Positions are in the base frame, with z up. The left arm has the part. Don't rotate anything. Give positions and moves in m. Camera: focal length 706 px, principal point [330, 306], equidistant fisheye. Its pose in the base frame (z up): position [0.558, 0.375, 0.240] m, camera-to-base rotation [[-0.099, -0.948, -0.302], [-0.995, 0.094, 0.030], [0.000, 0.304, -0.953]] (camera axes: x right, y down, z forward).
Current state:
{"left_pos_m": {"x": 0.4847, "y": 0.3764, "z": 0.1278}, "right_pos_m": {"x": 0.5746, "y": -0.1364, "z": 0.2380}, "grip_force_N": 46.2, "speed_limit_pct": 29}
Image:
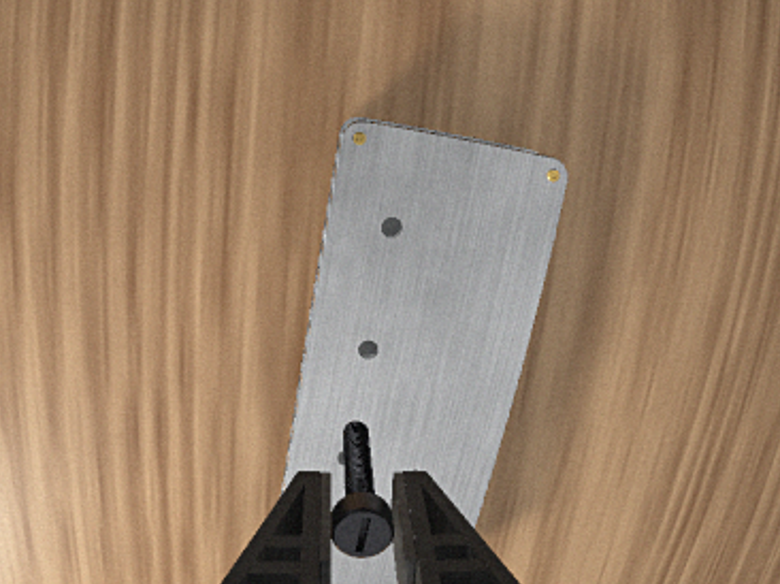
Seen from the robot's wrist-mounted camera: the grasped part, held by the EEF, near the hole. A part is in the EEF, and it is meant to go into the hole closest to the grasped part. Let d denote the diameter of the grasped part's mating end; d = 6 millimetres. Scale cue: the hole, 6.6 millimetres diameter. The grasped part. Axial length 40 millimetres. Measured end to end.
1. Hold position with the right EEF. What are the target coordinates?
{"x": 0.5746, "y": -0.1364, "z": 0.2380}
